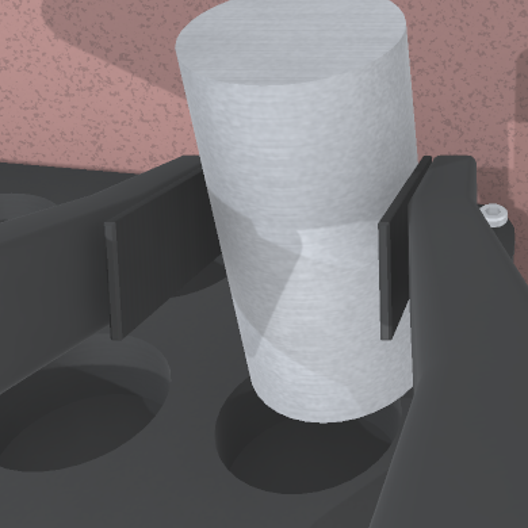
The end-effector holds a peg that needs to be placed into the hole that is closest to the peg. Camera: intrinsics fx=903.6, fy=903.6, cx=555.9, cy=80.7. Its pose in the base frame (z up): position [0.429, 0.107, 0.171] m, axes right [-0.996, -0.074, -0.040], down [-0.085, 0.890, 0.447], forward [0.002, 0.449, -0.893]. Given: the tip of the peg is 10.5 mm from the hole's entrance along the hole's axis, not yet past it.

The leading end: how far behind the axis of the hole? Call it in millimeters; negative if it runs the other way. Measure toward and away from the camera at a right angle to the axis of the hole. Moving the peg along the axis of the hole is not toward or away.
3.2
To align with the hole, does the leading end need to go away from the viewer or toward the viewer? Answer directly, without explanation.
Toward
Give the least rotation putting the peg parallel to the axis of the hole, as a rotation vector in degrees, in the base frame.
[3, 0, -4]
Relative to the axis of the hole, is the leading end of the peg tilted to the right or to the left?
Right
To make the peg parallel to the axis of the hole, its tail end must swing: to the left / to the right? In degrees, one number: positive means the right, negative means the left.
5
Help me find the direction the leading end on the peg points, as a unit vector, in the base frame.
[-0.07, 1.00, -0.05]
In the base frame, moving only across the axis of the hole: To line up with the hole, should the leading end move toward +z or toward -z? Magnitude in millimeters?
+z, 4.7 mm
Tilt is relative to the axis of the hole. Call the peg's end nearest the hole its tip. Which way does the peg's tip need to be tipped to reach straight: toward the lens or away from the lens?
Toward the lens, by 2°.
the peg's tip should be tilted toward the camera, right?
yes
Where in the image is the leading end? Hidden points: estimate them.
(342, 349)
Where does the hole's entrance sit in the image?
(310, 416)
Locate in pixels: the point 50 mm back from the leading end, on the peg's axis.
(301, 79)
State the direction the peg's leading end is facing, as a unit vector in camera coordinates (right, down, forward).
[-0.01, 0.87, 0.49]
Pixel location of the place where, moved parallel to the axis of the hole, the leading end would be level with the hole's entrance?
(344, 397)
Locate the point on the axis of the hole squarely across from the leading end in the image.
(307, 368)
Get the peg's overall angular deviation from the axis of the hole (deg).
5°
